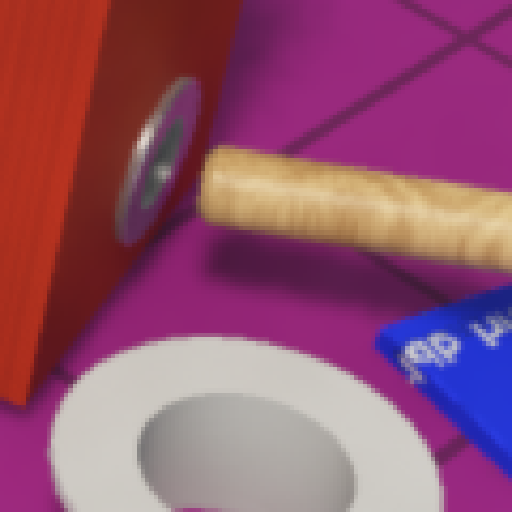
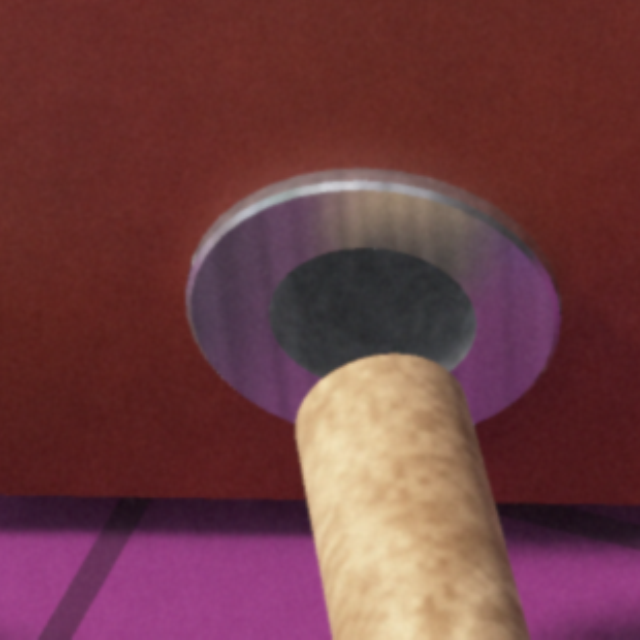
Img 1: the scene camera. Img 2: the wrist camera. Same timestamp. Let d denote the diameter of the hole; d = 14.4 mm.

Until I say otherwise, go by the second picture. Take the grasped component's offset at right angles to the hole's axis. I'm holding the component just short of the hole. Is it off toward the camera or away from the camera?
It's off away from the camera.
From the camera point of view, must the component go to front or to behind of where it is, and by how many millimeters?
To front, 1.2 mm
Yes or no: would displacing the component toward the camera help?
Yes
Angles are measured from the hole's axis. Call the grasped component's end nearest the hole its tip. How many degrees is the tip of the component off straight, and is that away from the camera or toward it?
7°, away from the camera
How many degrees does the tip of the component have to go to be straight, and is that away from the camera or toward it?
7°, toward the camera
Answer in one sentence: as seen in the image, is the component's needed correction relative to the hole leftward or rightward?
Its needed correction is leftward.
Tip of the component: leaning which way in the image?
Left
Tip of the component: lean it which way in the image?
Right
